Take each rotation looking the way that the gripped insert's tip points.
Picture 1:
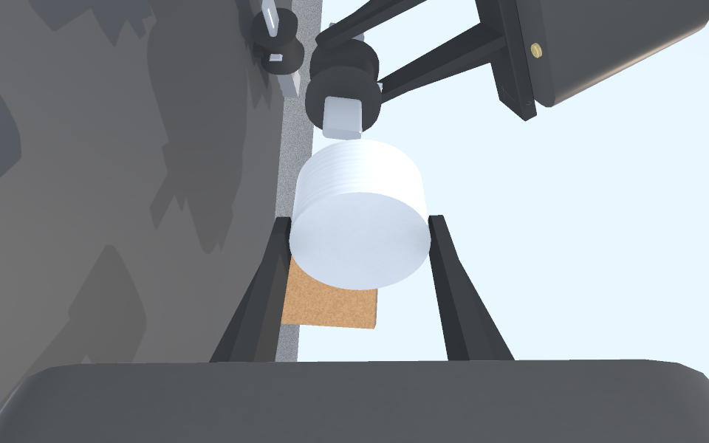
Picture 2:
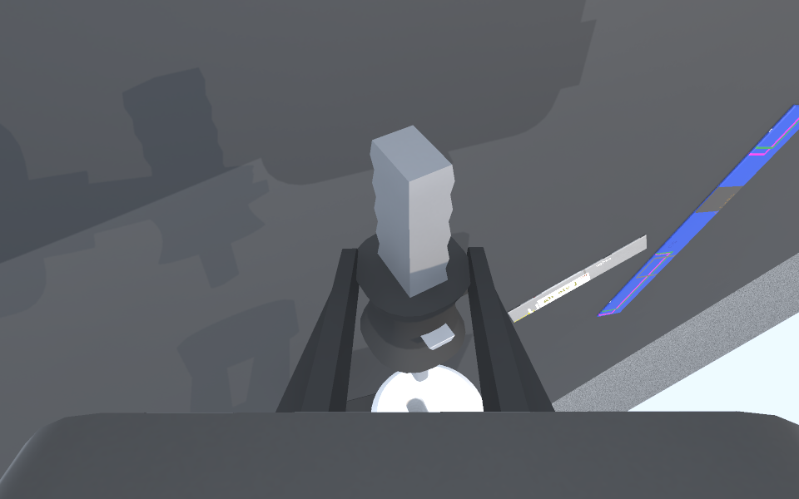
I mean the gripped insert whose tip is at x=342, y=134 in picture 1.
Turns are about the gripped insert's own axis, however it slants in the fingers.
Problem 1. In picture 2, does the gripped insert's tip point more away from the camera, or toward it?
Away

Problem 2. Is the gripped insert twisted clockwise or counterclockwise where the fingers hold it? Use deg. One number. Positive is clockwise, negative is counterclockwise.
-30
